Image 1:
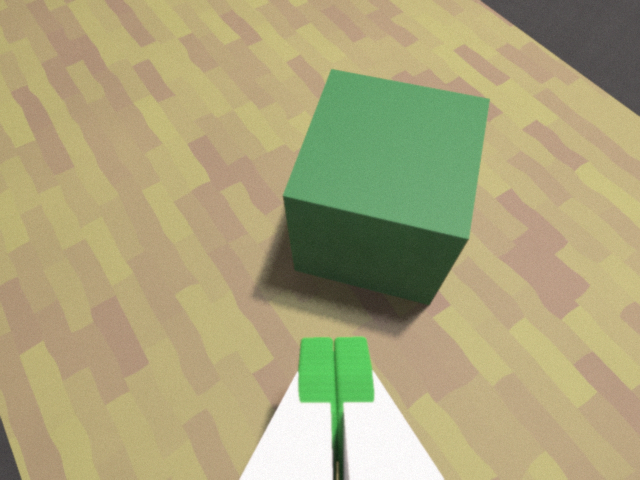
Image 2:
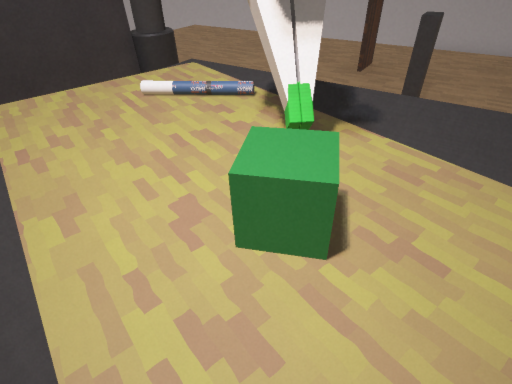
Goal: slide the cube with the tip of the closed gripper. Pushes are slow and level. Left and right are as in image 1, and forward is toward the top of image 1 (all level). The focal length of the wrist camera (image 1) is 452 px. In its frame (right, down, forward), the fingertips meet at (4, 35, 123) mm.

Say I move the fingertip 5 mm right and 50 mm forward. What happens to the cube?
It slides, and turns clockwise by about 10° (seen from above).

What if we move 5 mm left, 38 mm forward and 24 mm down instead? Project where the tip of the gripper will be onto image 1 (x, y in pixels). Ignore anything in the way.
(317, 274)

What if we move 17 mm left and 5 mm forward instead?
(273, 351)

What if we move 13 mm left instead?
(284, 370)

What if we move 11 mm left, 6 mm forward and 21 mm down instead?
(298, 365)
